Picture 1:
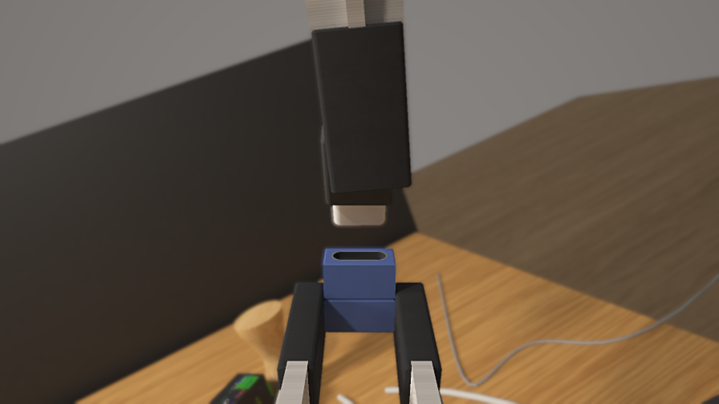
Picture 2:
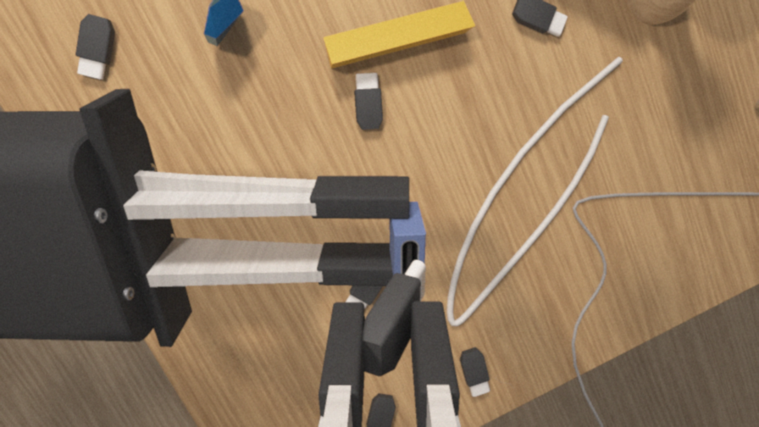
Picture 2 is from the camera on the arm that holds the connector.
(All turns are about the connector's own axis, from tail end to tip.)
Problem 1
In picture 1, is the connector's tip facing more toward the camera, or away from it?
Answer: away
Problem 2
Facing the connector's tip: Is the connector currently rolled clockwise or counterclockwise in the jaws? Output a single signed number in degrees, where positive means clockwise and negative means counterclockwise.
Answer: 0
